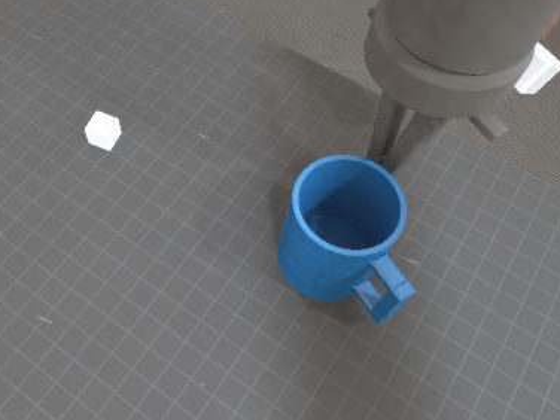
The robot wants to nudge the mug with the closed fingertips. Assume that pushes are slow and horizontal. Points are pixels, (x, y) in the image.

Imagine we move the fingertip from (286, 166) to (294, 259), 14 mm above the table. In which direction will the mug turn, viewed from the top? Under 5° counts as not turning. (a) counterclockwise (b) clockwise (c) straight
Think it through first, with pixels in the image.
In the image, it goes mostly down.
The center of mass is at (339, 242). Projected to the push's height, it's at (332, 255).
The push's line passes left of the center of mass.
Pushing down, left of the center of mass, turns it counterclockwise.
Answer: a
